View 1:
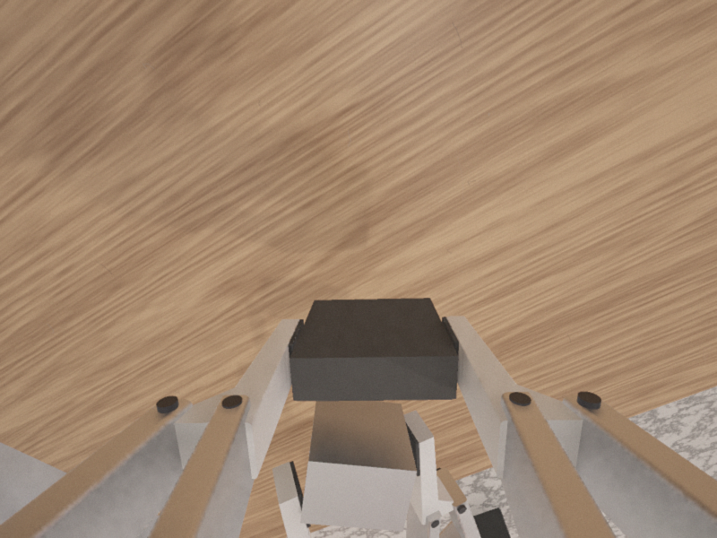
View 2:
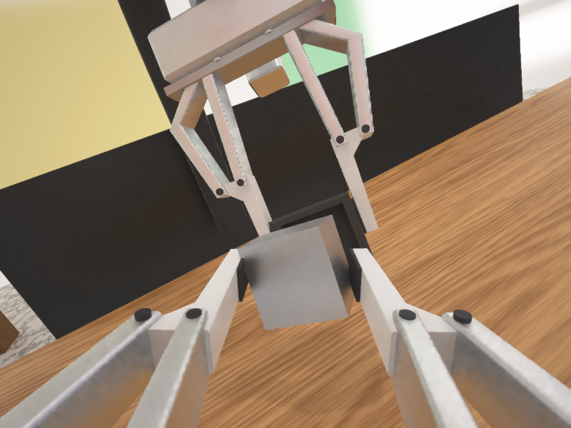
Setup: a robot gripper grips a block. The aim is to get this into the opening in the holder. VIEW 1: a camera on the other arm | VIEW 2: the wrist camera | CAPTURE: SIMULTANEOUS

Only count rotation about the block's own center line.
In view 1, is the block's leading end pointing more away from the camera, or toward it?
Toward
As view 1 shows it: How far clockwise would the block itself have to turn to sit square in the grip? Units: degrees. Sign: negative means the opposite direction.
-19
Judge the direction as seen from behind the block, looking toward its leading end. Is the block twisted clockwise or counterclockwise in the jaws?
Counterclockwise
